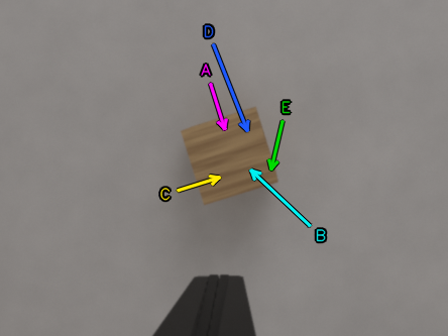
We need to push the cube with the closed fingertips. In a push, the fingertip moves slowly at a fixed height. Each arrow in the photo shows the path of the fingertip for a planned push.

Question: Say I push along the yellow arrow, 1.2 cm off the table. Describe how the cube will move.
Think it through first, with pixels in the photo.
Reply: The push goes from (178, 190) to (219, 177).
In the photo, it goes mostly right.
The center of mass is at (231, 152).
The push's line passes below the center of mass.
Pushing right, below the center of mass, turns it counterclockwise.
Answer: It slides, and turns counterclockwise by about 20° (seen from above).
